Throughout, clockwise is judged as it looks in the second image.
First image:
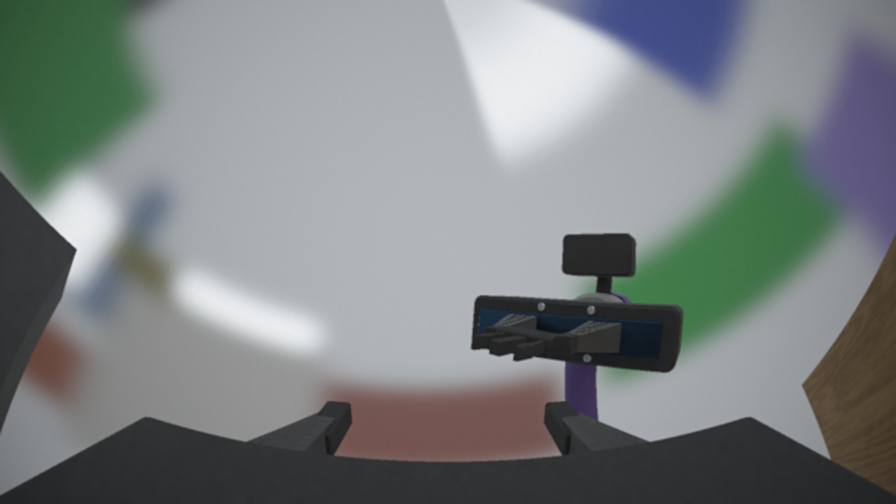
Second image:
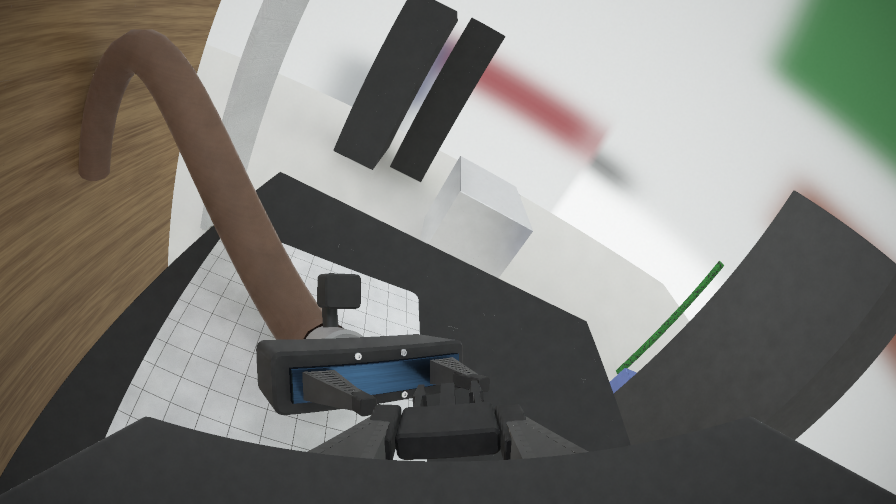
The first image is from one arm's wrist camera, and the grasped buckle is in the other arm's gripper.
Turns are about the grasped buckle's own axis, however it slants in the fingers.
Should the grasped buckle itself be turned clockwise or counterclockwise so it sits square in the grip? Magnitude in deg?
Clockwise, 5°
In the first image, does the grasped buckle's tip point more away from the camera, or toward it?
Toward
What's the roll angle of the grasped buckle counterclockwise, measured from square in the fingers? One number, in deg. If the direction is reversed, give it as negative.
5
